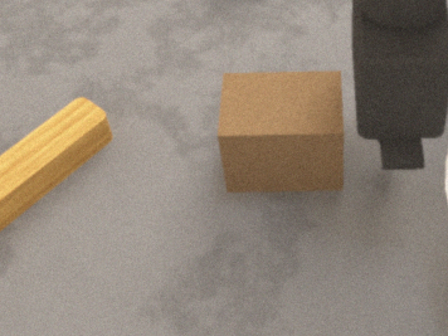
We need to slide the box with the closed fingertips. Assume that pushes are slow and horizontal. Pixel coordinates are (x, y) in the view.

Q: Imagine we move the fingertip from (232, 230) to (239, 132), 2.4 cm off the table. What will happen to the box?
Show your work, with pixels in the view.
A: In the view, it goes mostly up.
The center of mass is at (283, 132).
The push's line passes left of the center of mass.
Pushing up, left of the center of mass, turns it clockwise.
Answer: It slides, and turns clockwise by about 50° (seen from above).
